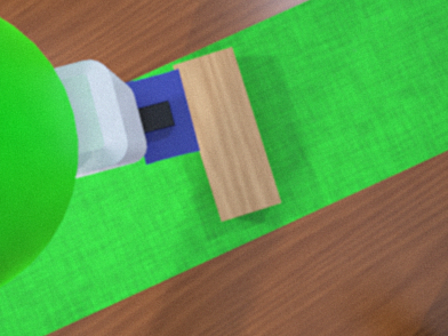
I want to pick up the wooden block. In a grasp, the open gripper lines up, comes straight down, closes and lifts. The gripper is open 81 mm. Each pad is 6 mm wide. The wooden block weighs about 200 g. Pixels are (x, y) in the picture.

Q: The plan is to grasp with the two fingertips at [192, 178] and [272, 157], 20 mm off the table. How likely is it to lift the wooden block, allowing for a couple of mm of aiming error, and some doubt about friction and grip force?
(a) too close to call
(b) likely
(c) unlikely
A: b
